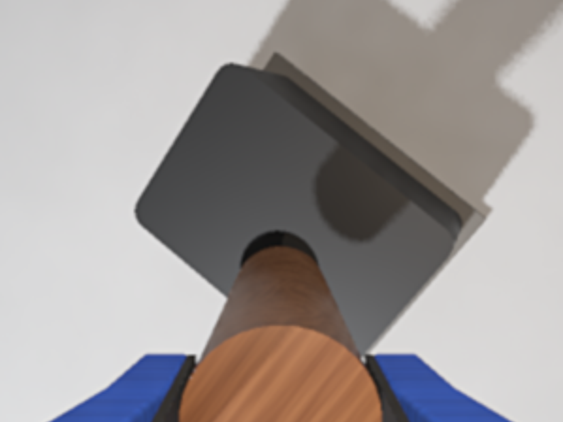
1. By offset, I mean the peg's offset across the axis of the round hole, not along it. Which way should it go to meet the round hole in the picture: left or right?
Left

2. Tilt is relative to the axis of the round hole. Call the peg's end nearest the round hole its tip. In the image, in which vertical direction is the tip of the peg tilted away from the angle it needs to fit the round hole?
Down

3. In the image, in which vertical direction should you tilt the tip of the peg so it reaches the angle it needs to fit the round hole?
Up

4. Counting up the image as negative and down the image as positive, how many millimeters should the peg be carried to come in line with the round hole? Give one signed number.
+1.7 mm

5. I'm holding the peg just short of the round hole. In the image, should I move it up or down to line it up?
down

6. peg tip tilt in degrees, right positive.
-18

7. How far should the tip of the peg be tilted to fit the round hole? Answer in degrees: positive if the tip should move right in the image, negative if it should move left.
+18°

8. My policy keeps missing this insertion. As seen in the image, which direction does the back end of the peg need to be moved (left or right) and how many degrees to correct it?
Left, 18 degrees
